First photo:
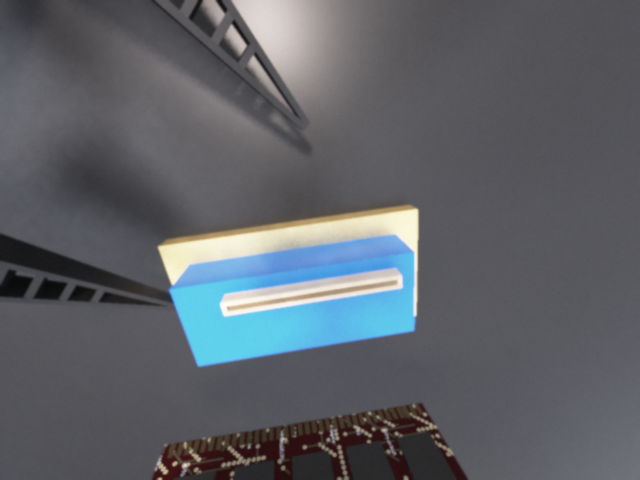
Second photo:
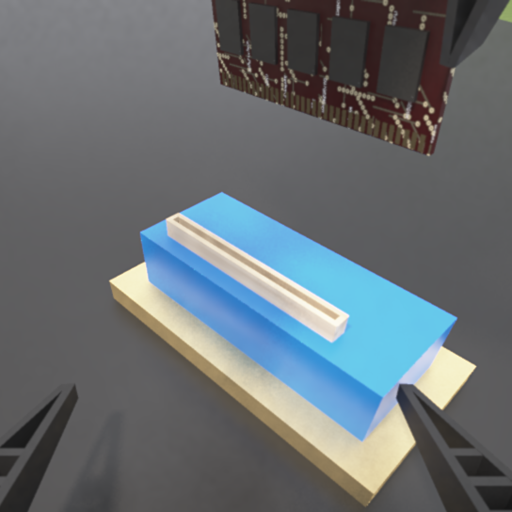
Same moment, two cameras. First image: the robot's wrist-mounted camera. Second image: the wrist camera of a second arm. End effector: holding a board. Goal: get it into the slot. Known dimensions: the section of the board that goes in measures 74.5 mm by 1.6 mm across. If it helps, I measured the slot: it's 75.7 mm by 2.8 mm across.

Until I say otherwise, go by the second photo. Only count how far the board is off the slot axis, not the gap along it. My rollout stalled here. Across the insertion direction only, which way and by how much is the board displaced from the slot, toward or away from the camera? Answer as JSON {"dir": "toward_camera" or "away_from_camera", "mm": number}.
{"dir": "away_from_camera", "mm": 4.2}
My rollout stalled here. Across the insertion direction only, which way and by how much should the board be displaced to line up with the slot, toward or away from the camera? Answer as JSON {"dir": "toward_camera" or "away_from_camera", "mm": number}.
{"dir": "toward_camera", "mm": 4.2}
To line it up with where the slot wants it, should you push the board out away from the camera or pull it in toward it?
Pull in
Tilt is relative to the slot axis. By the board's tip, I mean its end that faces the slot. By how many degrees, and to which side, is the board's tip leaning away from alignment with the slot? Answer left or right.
6 degrees, right
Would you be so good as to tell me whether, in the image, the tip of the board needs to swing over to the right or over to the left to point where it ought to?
It needs to swing 6° over to the left.
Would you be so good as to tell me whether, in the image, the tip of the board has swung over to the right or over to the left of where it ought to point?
It has swung 6° over to the right.
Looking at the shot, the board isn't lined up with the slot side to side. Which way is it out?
Right
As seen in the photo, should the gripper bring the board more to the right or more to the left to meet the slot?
It should bring it more to the left.
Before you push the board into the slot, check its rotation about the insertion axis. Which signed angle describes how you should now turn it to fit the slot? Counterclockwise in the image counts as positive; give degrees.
+6°
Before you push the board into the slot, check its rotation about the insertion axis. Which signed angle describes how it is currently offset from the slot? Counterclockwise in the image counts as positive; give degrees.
-6°
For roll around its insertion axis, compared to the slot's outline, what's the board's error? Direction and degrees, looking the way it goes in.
Clockwise 6°
